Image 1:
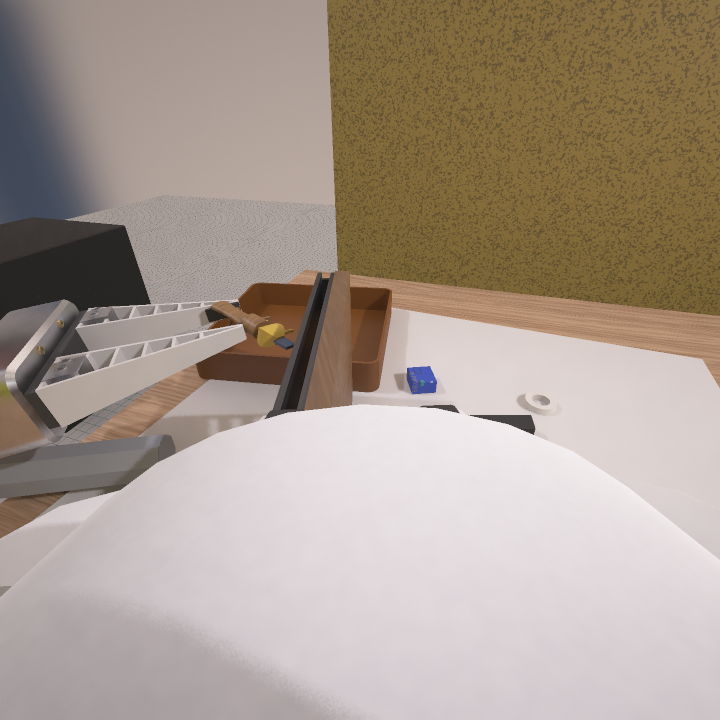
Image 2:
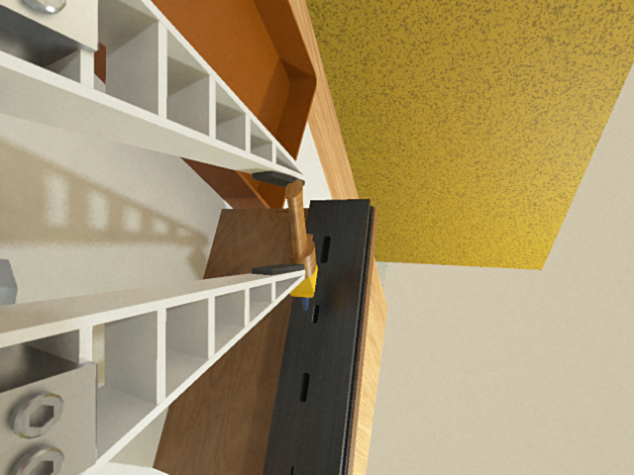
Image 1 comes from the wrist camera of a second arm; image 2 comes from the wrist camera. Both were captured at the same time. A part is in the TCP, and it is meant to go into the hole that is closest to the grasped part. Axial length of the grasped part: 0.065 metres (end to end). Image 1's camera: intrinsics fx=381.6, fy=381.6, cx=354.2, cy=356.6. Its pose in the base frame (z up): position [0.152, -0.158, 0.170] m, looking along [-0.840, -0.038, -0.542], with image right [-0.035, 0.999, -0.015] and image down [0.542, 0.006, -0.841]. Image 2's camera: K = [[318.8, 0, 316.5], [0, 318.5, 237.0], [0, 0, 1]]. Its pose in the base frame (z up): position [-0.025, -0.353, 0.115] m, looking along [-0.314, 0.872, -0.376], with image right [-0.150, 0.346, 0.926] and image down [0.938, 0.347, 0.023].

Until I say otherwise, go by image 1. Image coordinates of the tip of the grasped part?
[291, 346]
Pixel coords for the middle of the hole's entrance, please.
[307, 347]
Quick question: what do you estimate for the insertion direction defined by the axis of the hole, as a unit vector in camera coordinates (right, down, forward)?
[1.00, 0.01, -0.04]
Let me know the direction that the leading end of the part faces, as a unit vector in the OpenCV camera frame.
[0.80, 0.44, -0.40]
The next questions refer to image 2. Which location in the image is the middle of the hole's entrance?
[315, 313]
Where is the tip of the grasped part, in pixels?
[306, 303]
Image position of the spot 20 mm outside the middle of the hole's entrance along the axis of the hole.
[300, 307]
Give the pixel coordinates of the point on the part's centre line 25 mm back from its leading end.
[302, 266]
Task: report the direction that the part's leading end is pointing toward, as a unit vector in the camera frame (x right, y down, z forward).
[0.05, 0.79, 0.61]
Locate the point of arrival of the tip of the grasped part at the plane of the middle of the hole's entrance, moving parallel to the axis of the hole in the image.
[313, 307]
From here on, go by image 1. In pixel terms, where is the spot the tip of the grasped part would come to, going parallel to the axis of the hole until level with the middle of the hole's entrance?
[308, 346]
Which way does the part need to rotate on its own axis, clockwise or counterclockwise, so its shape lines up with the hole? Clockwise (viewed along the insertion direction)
clockwise
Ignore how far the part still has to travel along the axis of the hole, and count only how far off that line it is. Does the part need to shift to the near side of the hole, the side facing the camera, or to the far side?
near
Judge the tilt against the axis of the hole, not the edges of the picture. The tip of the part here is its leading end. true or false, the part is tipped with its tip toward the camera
true
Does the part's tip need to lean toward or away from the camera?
It needs to lean away from the camera.
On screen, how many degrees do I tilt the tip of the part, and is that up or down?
25°, up
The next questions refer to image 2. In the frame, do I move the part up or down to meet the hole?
down
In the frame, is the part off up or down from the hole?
up
